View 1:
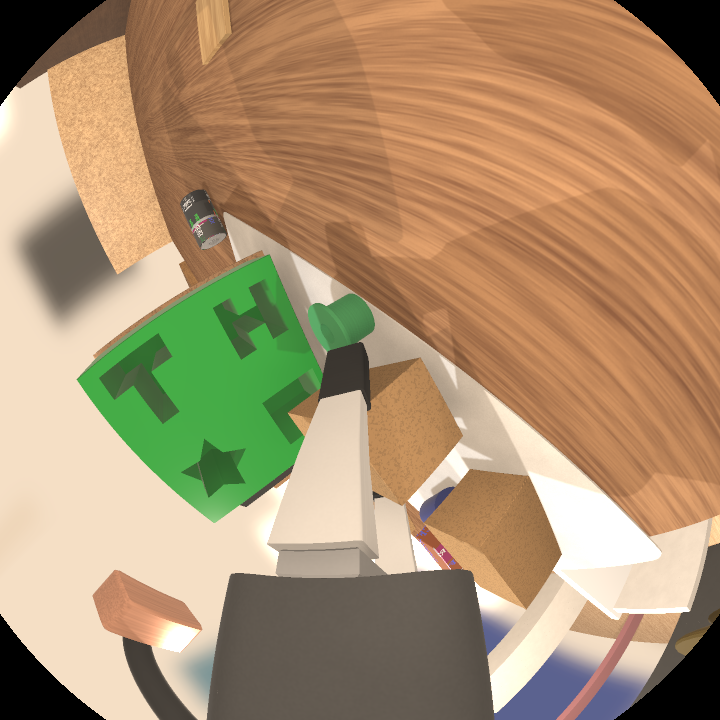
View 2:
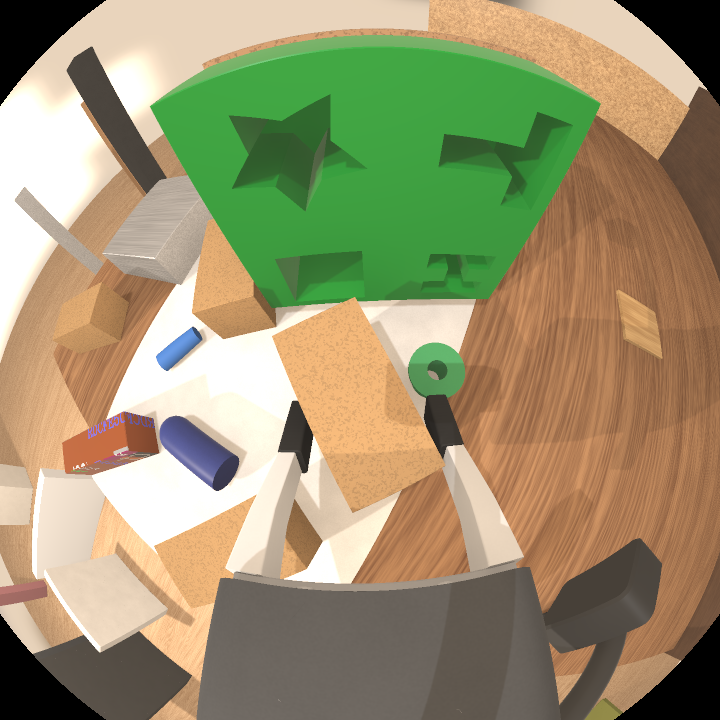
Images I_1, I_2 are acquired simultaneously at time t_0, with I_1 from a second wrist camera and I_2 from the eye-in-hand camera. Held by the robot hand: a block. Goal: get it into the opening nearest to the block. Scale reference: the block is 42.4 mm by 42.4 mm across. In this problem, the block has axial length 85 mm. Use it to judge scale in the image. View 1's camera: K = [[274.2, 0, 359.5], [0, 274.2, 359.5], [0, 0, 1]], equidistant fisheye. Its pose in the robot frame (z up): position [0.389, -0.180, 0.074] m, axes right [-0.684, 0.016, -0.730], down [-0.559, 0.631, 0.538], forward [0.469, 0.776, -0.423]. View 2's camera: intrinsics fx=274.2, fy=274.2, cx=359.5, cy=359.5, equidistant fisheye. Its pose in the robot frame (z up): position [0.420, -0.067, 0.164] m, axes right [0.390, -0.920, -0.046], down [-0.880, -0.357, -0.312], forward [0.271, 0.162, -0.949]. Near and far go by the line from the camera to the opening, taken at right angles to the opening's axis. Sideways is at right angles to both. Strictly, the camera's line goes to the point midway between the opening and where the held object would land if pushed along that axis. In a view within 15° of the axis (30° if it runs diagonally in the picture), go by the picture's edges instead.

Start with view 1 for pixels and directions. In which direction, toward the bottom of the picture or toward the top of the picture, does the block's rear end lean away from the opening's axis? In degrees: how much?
9° up
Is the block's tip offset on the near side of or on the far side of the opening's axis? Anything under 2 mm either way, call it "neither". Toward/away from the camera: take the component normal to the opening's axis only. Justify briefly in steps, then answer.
View 1: tip at (331, 419), opening at (300, 407)
View 2: tip at (320, 332), opening at (324, 279)
Let g be the gap along the axis, d the offset away from view 1's camera, and s the offset downward in view 1
s ≈ -7.1 mm
In view 1 it looks 20.4 mm out along the axis: 0.58 g + 0.81 d + 0.02 s = 20.4
In view 2 it looks -1.0 mm across the axis (right is positive): -0.88 d - 0.47 s = -1.0
Solving: g = 28.5 mm, d = 4.9 mm
Final answer: Far side
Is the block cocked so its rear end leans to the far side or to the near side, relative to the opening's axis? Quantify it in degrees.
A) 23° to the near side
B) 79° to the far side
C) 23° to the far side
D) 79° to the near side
A
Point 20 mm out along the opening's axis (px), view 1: (314, 419)
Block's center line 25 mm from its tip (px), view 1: (347, 422)
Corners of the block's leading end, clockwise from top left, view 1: (287, 412), (338, 375), (371, 424), (325, 464)
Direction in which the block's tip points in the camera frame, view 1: [-0.46, 0.13, 0.88]
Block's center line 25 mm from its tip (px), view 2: (340, 374)
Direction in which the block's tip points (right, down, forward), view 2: [-0.44, -0.86, 0.26]
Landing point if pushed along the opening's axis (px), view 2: (322, 287)
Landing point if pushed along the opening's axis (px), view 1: (311, 403)
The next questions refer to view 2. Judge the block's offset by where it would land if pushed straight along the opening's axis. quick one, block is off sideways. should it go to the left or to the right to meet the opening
to the right
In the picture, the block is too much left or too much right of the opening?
Too much left
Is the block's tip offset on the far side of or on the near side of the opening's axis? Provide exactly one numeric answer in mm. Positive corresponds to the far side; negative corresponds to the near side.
8.6
